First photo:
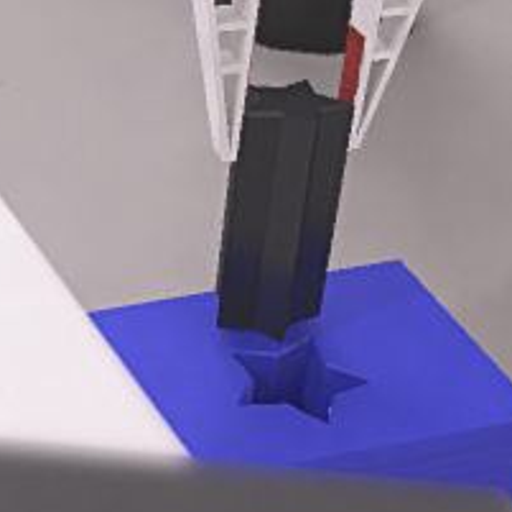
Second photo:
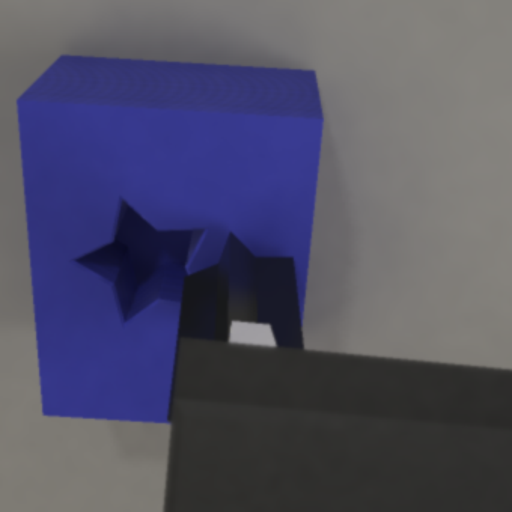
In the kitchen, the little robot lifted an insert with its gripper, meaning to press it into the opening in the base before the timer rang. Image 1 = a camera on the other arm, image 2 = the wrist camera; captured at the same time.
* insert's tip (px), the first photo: [261, 315]
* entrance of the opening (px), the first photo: [296, 377]
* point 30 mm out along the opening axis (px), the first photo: [314, 259]
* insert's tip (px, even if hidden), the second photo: [242, 280]
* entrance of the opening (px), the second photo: [145, 266]
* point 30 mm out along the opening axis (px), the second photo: [124, 335]
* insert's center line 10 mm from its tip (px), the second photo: [242, 303]
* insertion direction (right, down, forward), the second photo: [0.04, -0.50, 0.86]
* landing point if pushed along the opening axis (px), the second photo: [242, 277]
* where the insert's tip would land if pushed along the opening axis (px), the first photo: [260, 321]
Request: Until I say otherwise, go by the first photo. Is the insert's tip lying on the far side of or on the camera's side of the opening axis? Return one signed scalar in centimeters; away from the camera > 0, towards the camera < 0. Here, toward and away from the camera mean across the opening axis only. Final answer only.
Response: +1.94
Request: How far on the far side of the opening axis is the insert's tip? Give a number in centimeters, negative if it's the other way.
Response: +1.94
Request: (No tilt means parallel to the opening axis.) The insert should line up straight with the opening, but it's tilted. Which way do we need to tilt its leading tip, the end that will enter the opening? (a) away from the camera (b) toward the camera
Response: a
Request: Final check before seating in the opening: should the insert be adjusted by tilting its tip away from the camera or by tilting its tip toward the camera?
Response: It should be adjusted by tilting its tip 3° away from the camera.
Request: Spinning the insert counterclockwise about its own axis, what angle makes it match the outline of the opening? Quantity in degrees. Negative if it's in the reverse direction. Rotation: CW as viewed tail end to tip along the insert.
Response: +4
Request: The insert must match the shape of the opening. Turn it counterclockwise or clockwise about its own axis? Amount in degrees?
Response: 4° counterclockwise
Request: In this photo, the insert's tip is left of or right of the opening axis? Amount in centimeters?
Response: 0.92 cm left
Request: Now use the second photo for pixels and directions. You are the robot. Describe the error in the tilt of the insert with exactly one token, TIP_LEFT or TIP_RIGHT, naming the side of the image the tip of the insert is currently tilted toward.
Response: TIP_LEFT
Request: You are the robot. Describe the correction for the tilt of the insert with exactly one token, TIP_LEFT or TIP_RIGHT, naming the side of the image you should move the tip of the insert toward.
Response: TIP_RIGHT
